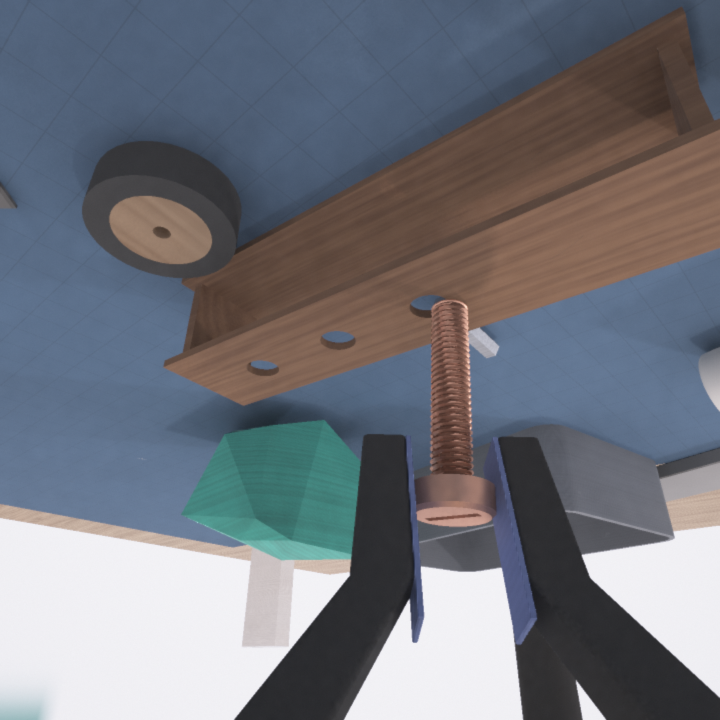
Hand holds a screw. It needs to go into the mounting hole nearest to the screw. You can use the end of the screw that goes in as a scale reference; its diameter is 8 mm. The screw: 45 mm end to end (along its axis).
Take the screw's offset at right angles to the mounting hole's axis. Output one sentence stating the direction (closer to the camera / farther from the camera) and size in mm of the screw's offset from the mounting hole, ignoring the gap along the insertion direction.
The screw is 0.9 mm farther from the camera.

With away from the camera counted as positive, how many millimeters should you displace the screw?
-0.9 mm

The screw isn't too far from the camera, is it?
Yes, it is.

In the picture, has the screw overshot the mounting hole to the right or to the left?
It has overshot to the right.

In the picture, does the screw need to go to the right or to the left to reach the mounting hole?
It needs to go to the left.

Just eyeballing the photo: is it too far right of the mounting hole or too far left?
It's too far right.

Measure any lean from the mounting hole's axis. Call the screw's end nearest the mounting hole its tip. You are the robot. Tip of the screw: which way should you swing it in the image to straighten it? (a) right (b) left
b

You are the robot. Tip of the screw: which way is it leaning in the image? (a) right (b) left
a

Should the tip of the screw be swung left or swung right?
It should be swung left.
